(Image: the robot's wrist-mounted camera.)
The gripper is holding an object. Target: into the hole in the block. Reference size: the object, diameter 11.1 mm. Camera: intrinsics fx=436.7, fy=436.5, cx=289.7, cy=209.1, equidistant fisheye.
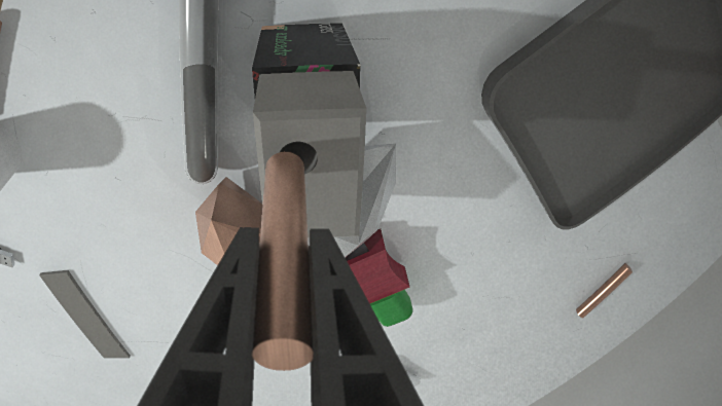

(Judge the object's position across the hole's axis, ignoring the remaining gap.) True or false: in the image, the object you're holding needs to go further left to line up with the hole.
False
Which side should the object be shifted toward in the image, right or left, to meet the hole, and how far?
Right, 3.8 mm
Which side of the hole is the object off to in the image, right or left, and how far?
Left, 3.8 mm
